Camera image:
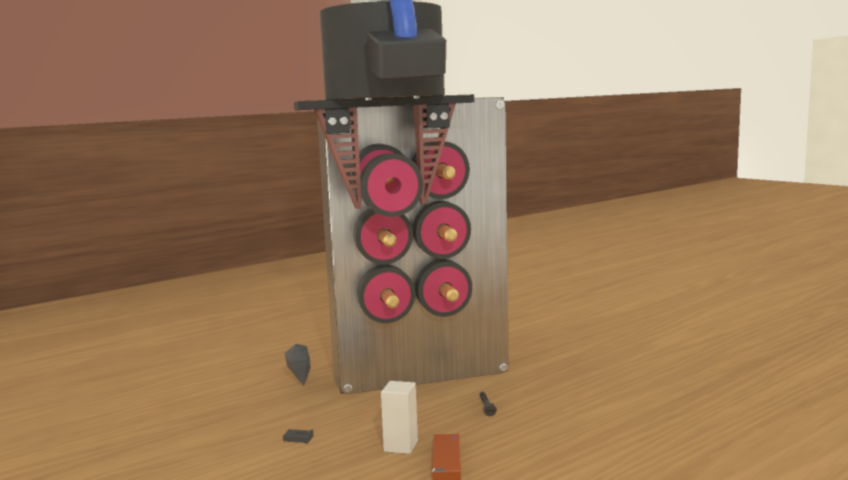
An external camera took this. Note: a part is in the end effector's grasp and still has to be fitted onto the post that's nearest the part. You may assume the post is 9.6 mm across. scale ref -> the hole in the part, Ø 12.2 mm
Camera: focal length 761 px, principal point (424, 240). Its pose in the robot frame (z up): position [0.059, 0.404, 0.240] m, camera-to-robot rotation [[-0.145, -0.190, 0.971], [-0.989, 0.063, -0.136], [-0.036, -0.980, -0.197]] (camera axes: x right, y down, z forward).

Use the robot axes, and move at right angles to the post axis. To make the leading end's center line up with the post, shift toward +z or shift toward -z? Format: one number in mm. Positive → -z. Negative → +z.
-4.9
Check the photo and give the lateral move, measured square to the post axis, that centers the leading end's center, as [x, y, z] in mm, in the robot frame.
[0.0, 0.1, 4.9]
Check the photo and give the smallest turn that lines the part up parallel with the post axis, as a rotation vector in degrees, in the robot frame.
[0, -2, -2]
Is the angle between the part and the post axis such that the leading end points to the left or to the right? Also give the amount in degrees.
left, 2 degrees
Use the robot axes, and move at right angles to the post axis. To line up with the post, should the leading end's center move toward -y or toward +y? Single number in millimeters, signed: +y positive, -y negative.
0.1
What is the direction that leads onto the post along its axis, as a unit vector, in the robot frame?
[0.99, 0.12, 0.00]
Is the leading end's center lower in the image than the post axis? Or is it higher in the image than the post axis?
lower
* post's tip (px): (387, 177)
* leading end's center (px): (388, 184)
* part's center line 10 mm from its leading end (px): (392, 185)
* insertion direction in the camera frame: [-0.26, -0.18, 0.95]
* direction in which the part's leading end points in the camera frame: [-0.29, -0.15, 0.95]
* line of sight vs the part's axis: 15 degrees
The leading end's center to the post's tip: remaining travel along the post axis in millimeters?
Hard to tell when looking along the axis: roughly 0 to 20 mm. A side view would settle it.
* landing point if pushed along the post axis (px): (388, 183)
